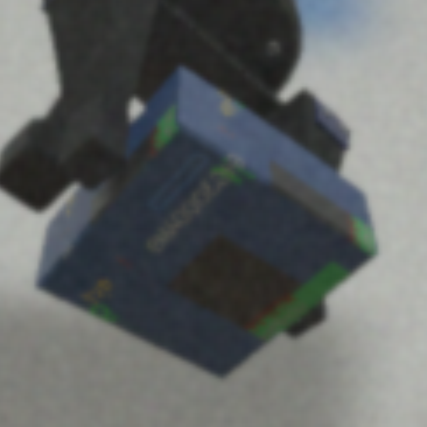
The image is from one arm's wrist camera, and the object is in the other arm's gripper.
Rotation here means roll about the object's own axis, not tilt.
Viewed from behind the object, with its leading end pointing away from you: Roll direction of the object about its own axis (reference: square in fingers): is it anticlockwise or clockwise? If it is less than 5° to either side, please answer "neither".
clockwise

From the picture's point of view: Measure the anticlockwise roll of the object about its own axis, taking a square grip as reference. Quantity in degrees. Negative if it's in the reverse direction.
8

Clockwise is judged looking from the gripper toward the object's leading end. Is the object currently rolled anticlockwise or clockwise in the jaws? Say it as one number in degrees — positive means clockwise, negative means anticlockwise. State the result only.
8

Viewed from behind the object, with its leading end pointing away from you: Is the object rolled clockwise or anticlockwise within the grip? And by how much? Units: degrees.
clockwise, 8°
